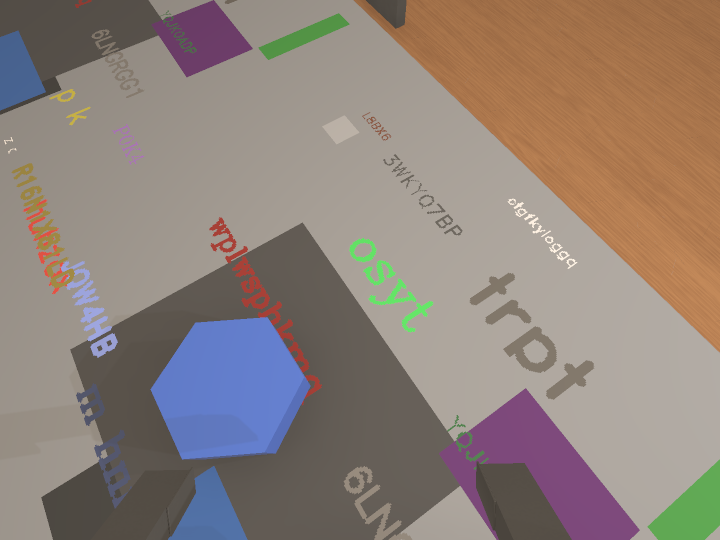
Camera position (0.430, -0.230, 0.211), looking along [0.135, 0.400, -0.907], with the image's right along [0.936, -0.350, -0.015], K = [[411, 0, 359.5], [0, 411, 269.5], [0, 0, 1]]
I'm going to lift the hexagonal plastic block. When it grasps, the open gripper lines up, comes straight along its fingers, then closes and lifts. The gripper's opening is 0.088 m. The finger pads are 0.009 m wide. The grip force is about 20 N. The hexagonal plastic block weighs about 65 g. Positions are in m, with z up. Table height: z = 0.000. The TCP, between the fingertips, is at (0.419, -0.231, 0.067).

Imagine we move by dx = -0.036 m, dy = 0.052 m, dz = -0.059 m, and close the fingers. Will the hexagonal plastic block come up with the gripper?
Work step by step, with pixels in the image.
Open fingertips: (146, 391) and (328, 387)
Their height above the table: 0.008 m
Way in: clear.
The fingers overlap it by 0.022 m from their tips.
Width at the pads: 0.068 m
Once gripped, the pads press on it head-on.
Weight: about 65 g
Center of mass: (235, 387)
The pads can hold that.
Answer: Yes

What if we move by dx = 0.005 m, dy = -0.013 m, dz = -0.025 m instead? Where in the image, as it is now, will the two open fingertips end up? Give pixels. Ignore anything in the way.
(242, 507) and (489, 503)

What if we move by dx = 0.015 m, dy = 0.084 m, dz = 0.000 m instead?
(193, 243) and (412, 237)

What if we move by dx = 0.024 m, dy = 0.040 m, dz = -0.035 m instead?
(262, 358) and (463, 354)

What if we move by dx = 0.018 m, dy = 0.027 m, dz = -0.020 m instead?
(246, 387) and (472, 382)

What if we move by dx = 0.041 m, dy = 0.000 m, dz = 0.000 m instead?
(319, 430) and (589, 425)

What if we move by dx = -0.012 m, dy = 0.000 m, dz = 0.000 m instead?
(155, 495) and (440, 489)
